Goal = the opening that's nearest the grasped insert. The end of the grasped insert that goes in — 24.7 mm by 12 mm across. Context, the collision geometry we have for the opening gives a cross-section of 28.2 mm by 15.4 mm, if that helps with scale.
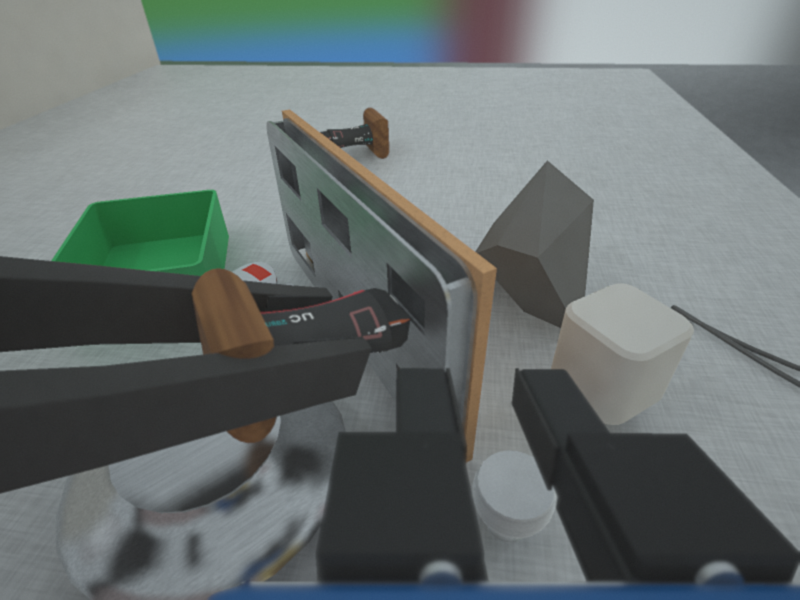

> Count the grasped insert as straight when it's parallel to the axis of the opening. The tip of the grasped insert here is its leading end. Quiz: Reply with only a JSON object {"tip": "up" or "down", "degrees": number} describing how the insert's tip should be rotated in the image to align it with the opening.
{"tip": "up", "degrees": 6}

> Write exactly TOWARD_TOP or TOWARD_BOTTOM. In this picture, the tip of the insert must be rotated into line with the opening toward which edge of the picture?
TOWARD_TOP

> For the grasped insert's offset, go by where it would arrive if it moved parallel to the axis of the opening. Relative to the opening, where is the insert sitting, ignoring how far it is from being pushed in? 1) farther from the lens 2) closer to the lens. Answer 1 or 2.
1

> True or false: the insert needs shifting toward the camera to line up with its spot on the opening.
True

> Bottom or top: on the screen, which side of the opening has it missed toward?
bottom

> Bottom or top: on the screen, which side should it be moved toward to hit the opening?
top

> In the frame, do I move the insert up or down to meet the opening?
up

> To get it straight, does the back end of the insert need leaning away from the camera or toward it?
Away from the camera
